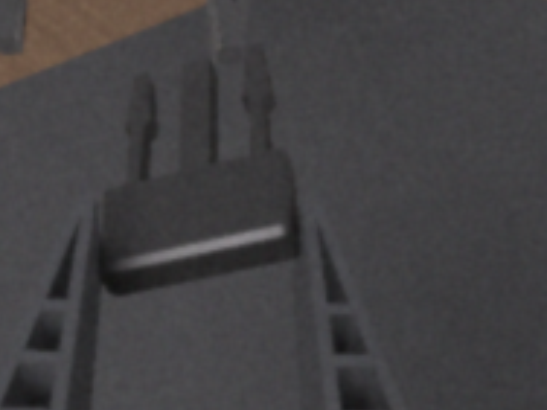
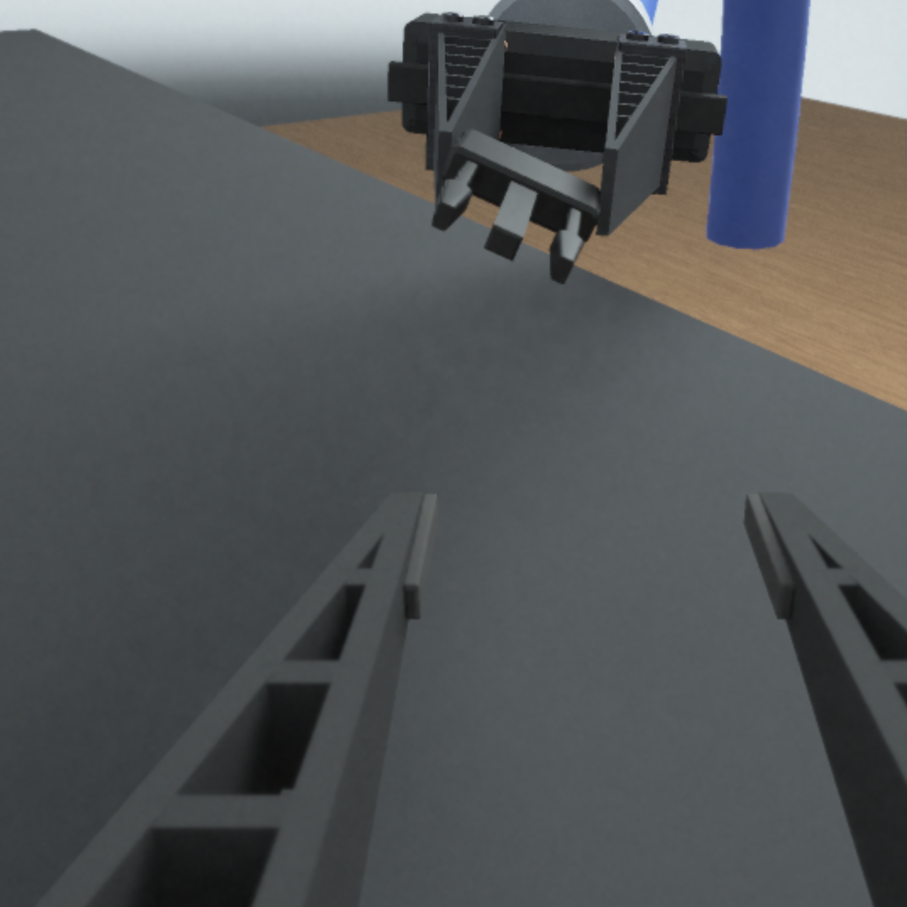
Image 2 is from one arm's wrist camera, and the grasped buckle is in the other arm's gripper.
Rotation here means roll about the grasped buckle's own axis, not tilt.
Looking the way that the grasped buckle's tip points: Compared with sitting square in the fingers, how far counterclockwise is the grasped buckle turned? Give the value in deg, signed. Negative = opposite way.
19
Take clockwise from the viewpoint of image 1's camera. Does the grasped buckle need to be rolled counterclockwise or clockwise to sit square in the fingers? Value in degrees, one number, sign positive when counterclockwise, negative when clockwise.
-19
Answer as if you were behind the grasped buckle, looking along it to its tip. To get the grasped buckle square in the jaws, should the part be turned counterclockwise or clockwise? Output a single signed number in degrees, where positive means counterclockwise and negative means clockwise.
-19
